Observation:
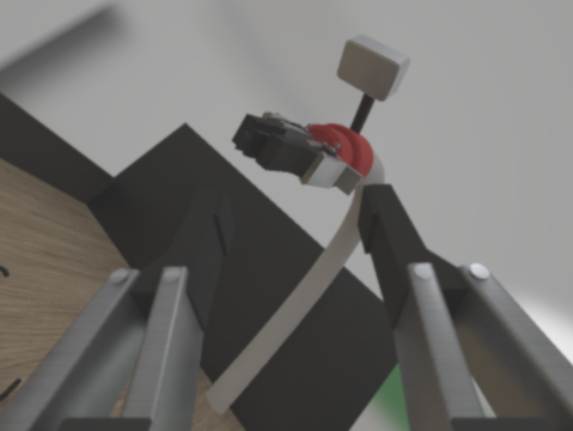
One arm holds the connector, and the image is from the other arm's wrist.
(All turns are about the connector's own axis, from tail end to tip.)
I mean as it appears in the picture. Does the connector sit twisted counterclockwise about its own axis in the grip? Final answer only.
Yes
